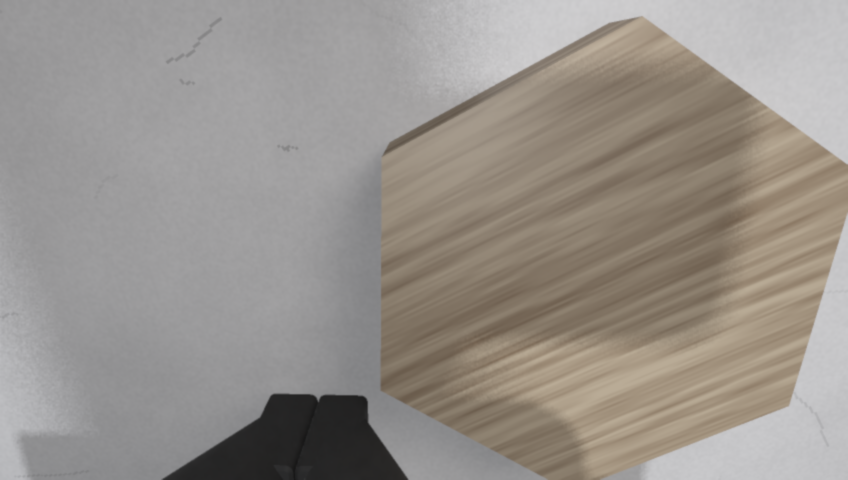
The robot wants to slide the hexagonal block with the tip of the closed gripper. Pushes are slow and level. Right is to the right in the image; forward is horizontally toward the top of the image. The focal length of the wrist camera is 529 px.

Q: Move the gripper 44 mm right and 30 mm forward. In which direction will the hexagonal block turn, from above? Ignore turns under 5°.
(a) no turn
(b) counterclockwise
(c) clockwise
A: a

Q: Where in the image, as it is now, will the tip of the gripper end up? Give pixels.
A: (601, 273)

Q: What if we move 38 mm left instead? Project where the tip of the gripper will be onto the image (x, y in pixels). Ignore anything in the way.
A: (101, 430)
